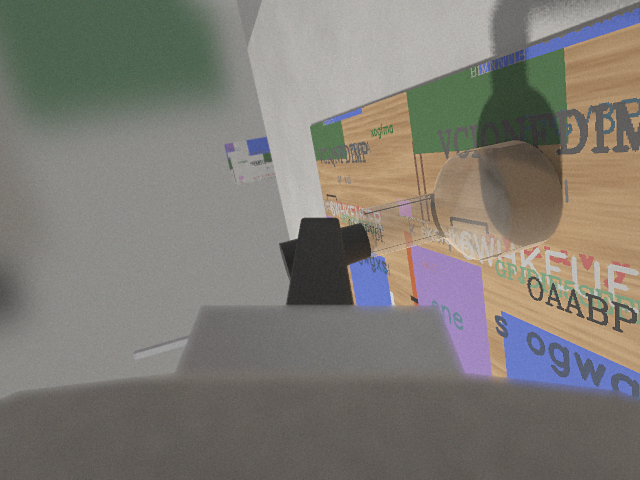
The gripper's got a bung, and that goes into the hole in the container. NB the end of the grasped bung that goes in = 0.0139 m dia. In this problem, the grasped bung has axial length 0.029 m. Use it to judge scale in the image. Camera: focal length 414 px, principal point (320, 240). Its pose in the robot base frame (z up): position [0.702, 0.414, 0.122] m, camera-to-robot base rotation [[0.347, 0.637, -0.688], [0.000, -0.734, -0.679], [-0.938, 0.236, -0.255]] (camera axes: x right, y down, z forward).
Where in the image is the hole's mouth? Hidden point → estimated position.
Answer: (366, 233)
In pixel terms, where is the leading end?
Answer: (364, 240)
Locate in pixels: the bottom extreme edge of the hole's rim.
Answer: (371, 252)
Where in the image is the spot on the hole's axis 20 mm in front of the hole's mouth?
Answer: (314, 246)
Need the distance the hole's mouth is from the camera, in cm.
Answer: 15.2 cm
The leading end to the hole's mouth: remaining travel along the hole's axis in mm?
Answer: 3.4 mm
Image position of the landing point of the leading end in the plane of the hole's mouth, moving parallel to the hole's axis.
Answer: (372, 238)
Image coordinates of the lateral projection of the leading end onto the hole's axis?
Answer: (357, 235)
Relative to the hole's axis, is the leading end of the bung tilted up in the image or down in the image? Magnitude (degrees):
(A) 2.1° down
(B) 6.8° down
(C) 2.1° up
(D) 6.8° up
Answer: C
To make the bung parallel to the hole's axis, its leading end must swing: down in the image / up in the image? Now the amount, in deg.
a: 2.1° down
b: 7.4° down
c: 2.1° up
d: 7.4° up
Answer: a
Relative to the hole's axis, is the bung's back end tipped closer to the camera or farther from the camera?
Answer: farther
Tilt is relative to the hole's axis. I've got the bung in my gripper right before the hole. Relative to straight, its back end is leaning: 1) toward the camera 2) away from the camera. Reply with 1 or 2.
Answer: 2
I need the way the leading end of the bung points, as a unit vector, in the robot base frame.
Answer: [0.04, 0.10, -0.99]
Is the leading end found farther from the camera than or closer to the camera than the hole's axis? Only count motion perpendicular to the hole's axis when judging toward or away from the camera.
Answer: closer
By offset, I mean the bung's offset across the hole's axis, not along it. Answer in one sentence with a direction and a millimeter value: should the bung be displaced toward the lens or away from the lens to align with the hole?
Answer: It should be displaced 5.3 mm away from the lens.
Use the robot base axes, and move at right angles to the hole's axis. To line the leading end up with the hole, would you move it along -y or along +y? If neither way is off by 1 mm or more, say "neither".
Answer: -y
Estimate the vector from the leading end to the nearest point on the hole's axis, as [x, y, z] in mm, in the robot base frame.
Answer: [-5.3, -2.3, 0.0]
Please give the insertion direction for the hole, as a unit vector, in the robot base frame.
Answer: [0.00, 0.00, -1.00]
